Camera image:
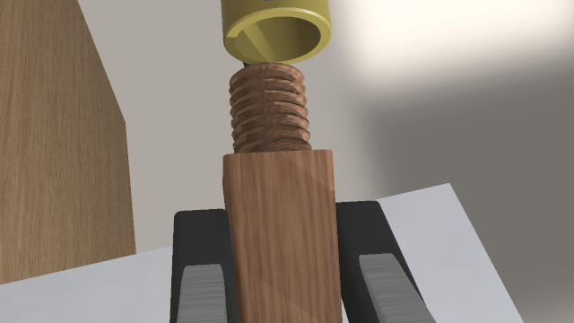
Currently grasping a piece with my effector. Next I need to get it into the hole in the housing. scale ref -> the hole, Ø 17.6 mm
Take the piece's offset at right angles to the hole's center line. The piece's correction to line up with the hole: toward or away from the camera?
Toward
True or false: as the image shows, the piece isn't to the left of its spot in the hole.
False
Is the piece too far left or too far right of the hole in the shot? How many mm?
Left, 3.1 mm
